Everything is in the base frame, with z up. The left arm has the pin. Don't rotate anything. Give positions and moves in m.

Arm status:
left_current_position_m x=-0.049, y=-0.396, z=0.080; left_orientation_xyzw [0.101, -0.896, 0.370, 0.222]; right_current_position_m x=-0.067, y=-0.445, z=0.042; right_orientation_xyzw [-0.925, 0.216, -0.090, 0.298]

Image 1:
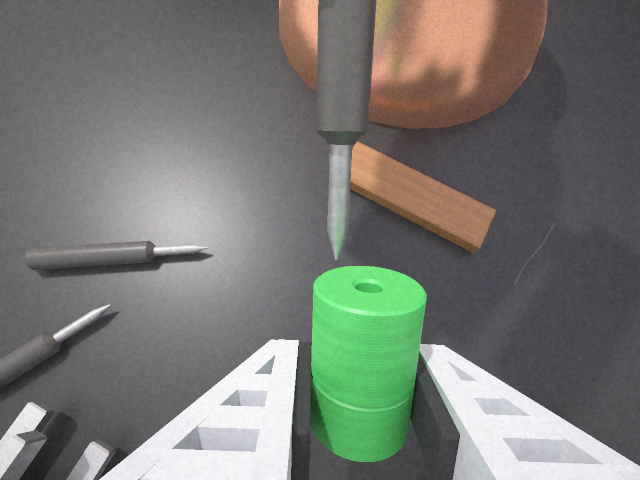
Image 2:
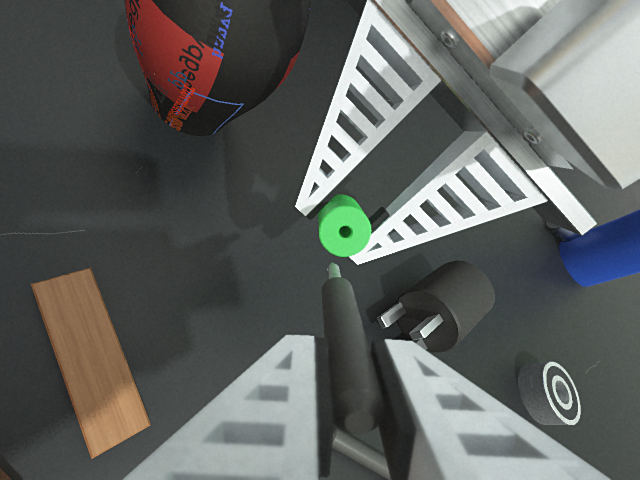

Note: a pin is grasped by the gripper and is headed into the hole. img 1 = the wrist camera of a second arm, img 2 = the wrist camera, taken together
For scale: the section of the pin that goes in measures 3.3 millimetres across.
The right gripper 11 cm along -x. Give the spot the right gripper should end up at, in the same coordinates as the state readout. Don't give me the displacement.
x=-0.177, y=-0.445, z=0.042
